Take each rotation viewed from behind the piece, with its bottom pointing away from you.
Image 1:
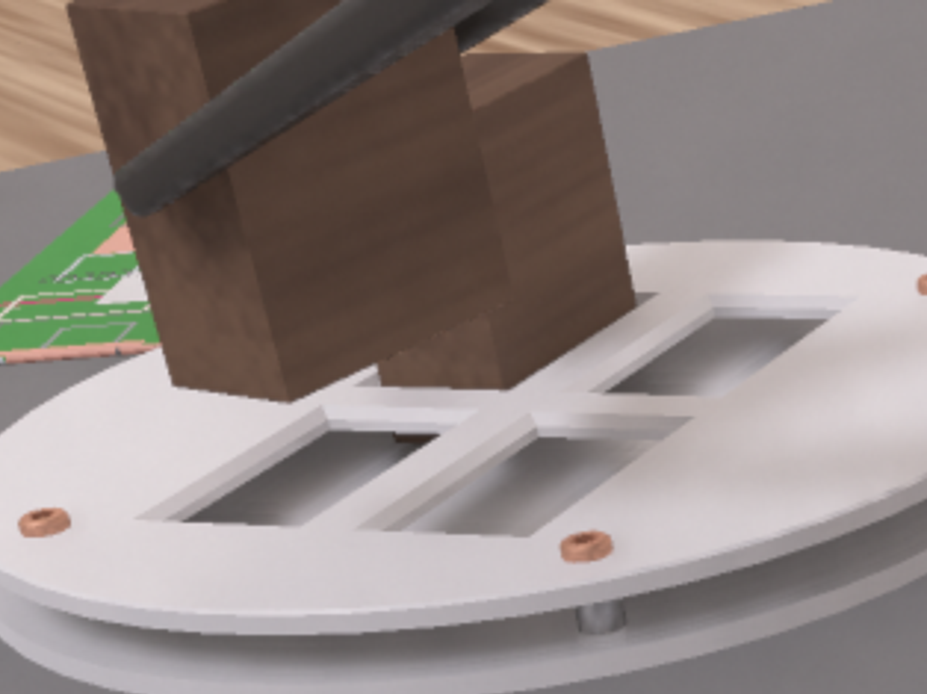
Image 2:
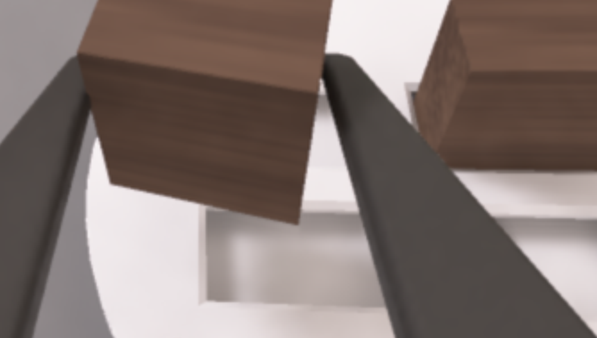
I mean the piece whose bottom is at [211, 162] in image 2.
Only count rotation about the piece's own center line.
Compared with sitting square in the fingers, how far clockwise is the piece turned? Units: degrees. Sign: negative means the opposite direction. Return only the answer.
12.7
